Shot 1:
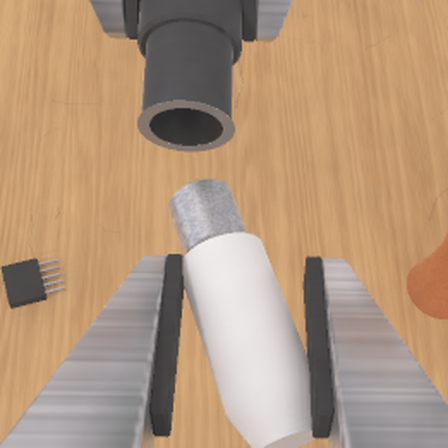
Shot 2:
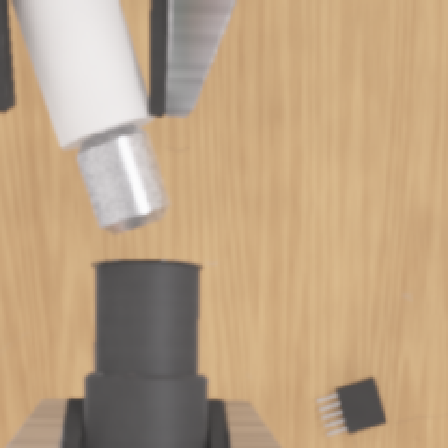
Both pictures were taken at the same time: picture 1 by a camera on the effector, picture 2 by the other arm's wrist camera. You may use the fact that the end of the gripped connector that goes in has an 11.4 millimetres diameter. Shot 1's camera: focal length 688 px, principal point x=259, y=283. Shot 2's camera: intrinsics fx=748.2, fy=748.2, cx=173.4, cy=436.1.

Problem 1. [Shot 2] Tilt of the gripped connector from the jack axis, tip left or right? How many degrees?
right, 19°
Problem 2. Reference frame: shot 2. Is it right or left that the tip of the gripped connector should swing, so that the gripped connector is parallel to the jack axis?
left
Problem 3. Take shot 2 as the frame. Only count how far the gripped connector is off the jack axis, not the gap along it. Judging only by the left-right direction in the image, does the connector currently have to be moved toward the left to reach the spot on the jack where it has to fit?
No
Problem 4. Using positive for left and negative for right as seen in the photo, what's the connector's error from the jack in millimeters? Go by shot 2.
+1.4 mm
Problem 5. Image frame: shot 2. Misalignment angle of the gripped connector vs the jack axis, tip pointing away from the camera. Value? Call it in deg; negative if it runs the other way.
+10
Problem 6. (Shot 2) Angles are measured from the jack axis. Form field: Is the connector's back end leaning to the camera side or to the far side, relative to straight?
The back end leans 10° to the camera side.
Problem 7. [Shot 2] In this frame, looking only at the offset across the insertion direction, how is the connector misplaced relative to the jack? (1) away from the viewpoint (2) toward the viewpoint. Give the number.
1
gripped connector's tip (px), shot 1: x=197, y=192
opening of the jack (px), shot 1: x=186, y=127
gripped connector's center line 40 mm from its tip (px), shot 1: x=273, y=401
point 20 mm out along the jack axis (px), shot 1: x=181, y=241
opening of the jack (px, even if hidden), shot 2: x=147, y=266
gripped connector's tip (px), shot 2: x=138, y=227
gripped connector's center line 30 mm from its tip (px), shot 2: x=71, y=18
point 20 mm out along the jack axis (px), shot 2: x=149, y=119
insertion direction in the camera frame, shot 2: [-0.01, 0.99, 0.10]
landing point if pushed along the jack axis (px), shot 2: x=138, y=274
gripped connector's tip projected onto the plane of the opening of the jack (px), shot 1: x=198, y=156
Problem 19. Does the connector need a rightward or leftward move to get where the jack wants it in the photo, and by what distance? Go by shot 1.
Leftward, 2.3 mm
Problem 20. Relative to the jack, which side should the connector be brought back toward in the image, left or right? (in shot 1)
Left
